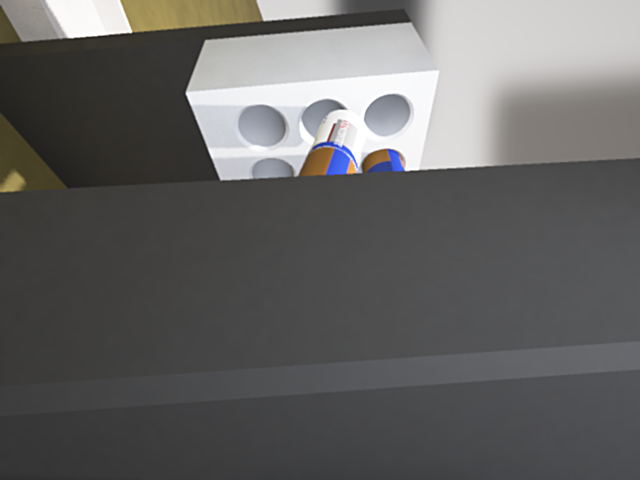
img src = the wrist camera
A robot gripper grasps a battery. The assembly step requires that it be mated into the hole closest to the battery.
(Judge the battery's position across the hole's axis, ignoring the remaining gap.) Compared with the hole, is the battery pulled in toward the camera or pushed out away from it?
Pushed out
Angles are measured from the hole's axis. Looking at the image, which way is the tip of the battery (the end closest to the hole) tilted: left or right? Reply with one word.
right
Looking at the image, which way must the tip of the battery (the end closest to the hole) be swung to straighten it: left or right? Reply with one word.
left
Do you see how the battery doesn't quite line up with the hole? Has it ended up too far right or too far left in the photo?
It's ended up too far right.
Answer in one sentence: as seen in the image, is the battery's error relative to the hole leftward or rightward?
Its error is rightward.
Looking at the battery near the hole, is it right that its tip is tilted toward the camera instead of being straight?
No
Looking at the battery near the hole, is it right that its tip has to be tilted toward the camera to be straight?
Yes
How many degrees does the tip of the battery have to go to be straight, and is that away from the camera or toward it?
8°, toward the camera
